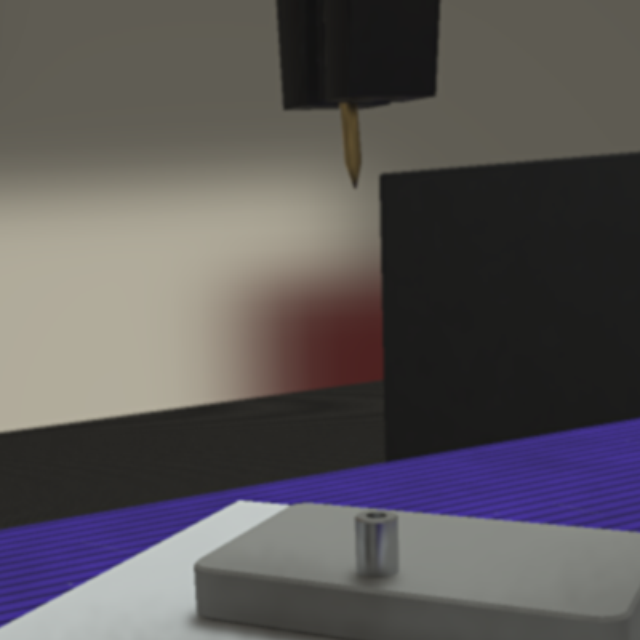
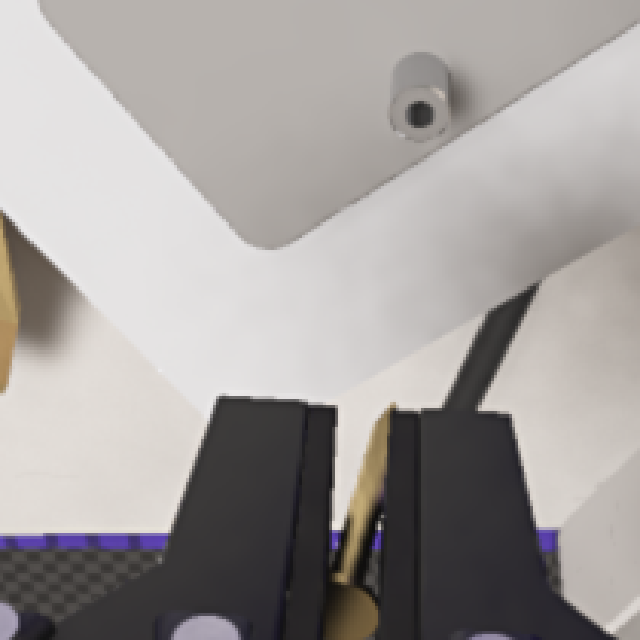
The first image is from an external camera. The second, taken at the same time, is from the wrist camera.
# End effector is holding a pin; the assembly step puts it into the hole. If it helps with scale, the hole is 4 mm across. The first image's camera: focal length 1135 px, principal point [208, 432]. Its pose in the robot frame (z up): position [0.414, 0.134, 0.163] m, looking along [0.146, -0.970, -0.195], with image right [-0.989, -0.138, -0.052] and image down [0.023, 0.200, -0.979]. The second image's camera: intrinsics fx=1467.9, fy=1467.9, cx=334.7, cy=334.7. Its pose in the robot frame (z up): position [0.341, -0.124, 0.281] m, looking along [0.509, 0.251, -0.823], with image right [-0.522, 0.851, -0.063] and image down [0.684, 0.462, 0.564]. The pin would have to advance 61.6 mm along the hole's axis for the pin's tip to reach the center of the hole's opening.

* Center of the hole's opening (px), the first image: [376, 515]
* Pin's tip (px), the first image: [355, 188]
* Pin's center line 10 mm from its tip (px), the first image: [350, 133]
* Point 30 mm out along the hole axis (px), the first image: [372, 360]
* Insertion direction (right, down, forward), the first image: [0.05, 0.98, 0.19]
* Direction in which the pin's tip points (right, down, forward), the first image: [0.09, 0.99, 0.07]
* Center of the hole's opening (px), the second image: [419, 114]
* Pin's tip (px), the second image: [394, 403]
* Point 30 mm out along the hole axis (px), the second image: [415, 228]
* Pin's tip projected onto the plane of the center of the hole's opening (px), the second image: [407, 126]
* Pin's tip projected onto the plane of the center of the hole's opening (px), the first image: [363, 515]
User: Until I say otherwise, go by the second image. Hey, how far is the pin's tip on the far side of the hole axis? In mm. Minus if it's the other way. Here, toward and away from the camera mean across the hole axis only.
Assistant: 1.9
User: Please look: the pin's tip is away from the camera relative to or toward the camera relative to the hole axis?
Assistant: Away
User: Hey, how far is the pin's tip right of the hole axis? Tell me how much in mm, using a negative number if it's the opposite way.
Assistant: -1.5
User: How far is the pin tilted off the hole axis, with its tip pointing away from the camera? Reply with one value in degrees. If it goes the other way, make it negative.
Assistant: 1
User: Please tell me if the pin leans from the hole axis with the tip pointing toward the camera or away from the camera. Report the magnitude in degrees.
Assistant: Away, 1°
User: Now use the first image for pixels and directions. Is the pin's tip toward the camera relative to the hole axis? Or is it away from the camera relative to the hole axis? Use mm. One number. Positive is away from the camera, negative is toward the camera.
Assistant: 0.4
